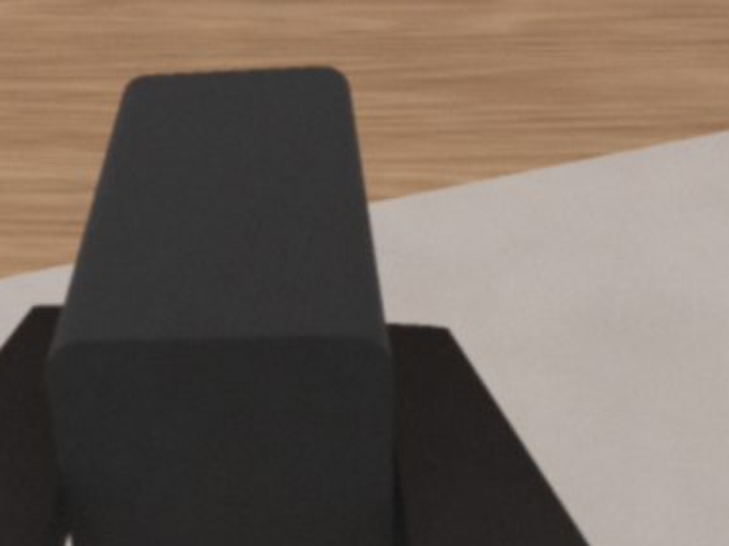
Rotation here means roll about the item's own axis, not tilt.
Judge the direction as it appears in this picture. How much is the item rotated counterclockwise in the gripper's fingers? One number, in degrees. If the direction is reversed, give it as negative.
+5

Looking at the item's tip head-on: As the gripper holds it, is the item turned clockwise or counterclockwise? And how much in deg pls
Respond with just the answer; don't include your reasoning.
clockwise, 5 deg
